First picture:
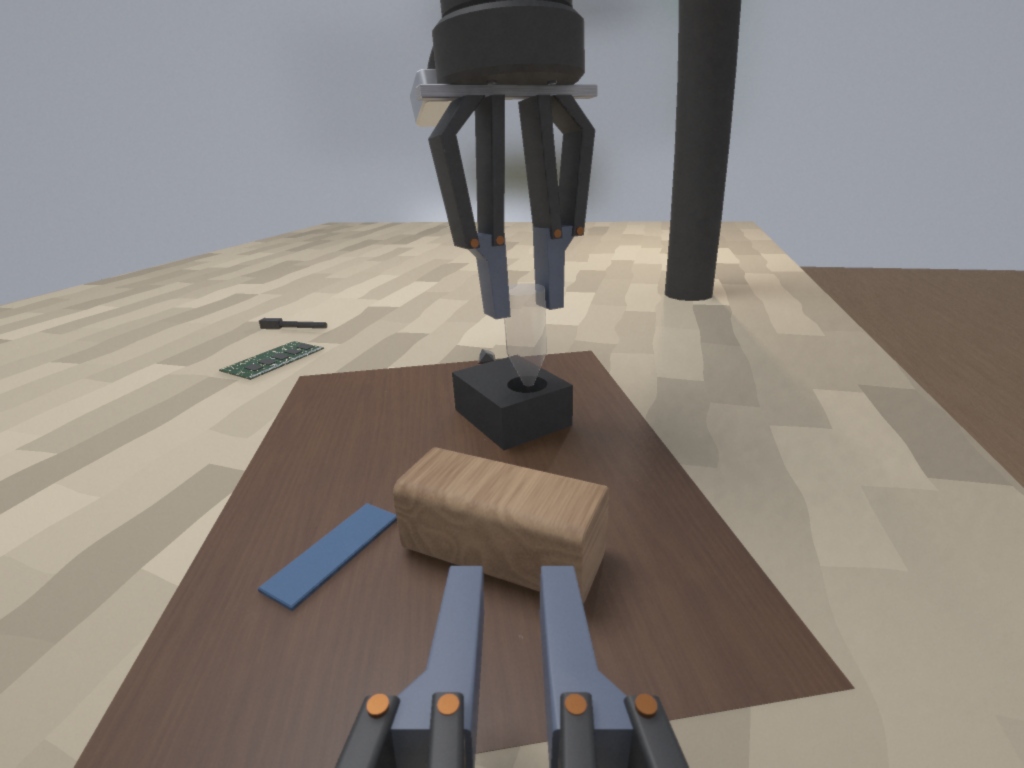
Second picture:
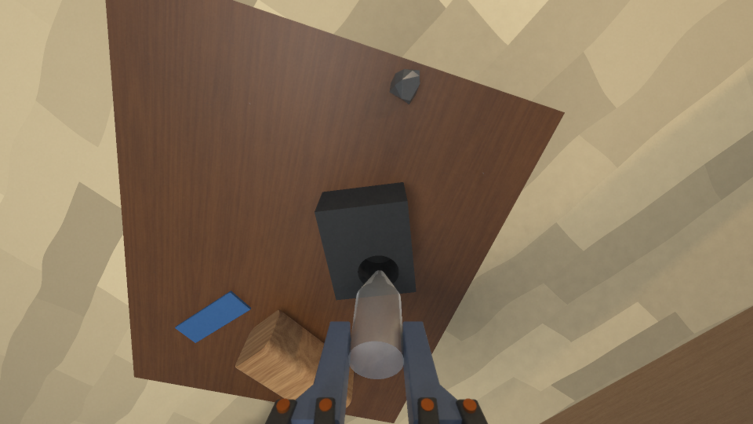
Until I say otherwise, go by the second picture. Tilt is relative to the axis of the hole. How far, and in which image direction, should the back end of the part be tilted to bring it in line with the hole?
2° to the right
